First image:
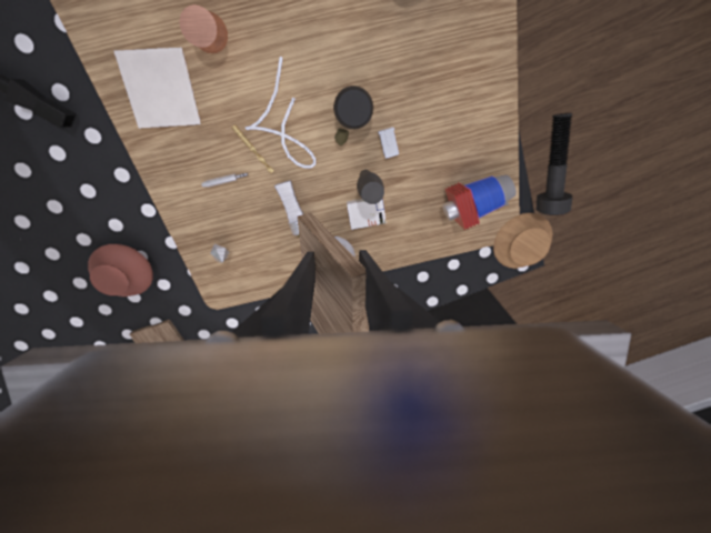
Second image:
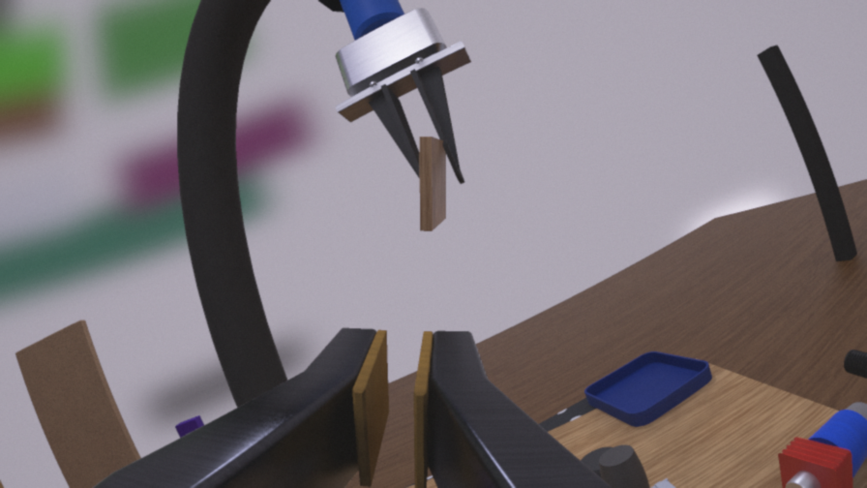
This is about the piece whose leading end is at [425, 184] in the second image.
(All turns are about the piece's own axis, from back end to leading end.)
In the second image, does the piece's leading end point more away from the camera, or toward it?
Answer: toward

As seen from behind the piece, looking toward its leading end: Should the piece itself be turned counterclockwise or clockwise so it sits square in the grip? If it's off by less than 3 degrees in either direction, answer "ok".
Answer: clockwise
